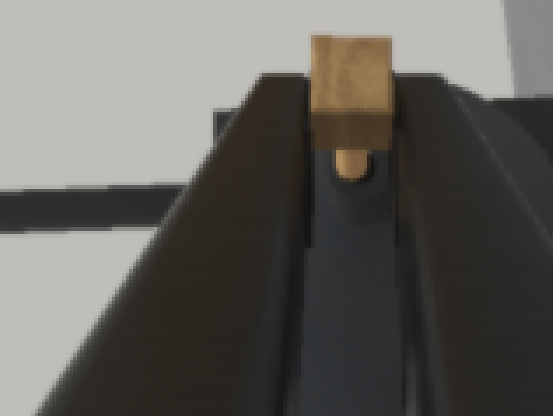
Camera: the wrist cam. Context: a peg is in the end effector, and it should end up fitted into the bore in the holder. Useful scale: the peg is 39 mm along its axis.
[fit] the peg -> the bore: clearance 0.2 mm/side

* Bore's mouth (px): (359, 166)
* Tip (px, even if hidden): (352, 164)
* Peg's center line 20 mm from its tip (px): (352, 122)
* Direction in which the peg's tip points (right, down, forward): [0.01, 0.39, 0.92]

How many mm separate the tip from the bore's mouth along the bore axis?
Hard to tell when looking along the axis: about 0 to 4 mm. A look from the side would help.
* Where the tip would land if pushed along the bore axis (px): (352, 167)
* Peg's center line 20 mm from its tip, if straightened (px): (352, 128)
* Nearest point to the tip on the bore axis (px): (359, 164)

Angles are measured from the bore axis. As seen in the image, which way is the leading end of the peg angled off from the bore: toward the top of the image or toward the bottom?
bottom

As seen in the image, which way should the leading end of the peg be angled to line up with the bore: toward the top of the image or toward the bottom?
top
